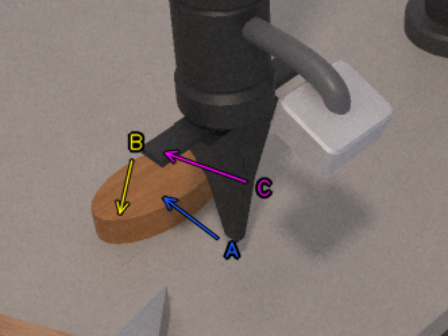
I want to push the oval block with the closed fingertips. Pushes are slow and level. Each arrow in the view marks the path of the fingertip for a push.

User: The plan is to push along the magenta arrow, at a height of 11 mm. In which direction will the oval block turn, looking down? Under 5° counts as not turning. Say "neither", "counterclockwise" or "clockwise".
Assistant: counterclockwise
